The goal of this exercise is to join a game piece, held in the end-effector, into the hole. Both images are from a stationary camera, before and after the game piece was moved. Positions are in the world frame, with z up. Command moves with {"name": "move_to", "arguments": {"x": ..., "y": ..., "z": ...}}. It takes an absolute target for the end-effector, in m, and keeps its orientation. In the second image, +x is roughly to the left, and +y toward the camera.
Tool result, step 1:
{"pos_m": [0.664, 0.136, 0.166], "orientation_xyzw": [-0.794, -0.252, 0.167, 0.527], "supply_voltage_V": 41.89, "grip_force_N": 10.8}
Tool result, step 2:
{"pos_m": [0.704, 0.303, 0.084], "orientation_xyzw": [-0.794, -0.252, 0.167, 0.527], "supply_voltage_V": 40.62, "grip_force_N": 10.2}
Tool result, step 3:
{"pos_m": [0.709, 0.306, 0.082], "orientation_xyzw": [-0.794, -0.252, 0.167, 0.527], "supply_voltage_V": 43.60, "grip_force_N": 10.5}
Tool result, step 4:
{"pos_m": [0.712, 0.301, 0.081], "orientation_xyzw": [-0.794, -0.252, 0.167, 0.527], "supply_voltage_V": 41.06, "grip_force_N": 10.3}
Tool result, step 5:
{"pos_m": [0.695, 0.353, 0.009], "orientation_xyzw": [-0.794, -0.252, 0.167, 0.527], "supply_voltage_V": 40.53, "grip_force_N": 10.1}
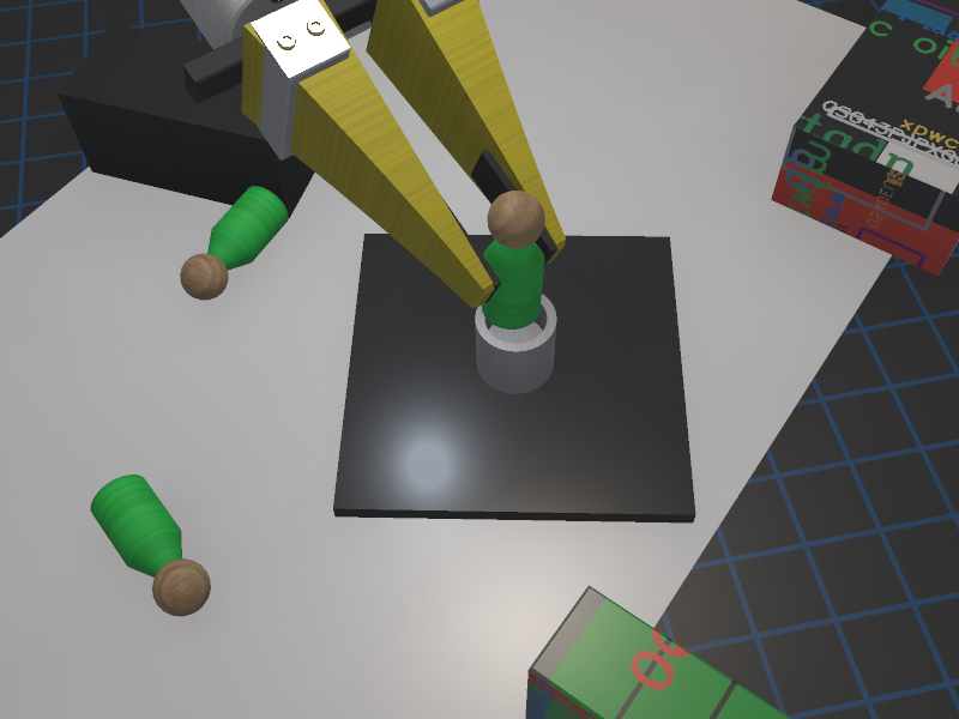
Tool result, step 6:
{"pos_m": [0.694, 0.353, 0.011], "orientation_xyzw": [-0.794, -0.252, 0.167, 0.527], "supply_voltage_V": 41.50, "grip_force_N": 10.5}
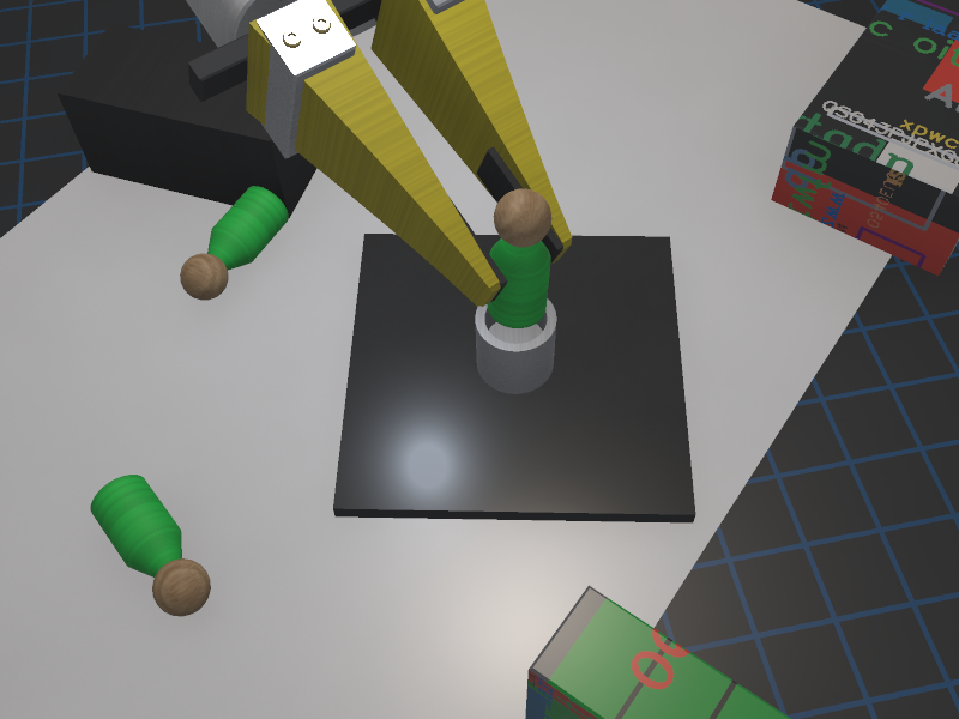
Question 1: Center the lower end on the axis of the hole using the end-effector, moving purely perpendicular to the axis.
{"name": "move_to", "arguments": {"x": 0.694, "y": 0.353, "z": 0.011}}

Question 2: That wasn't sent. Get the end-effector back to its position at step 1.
{"name": "move_to", "arguments": {"x": 0.664, "y": 0.136, "z": 0.166}}
